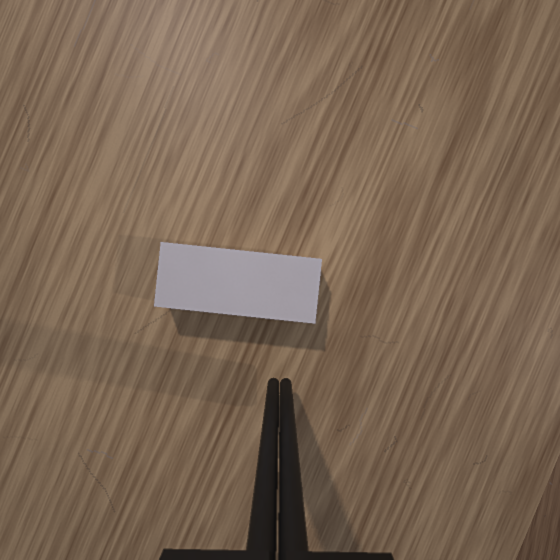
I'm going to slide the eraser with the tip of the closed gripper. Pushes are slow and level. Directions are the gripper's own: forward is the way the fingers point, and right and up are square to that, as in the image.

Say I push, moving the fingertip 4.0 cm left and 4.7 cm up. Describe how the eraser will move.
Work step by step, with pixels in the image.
The push goes from [279, 399] to [179, 277].
In the image, it goes mostly up.
The center of mass is at [240, 282].
The push's line passes left of the center of mass.
Pushing up, left of the center of mass, turns it clockwise.
Answer: It slides, and turns clockwise by about 25° (seen from above).

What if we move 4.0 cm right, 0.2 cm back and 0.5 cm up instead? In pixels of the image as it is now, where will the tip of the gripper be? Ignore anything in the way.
[384, 391]
